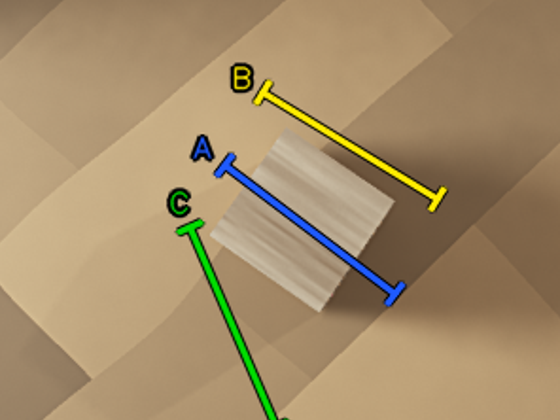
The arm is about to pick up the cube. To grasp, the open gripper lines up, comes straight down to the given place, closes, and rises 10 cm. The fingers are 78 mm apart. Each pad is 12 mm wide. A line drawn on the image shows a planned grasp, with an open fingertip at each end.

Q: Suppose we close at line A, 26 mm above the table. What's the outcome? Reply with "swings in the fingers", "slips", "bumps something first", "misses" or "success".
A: success
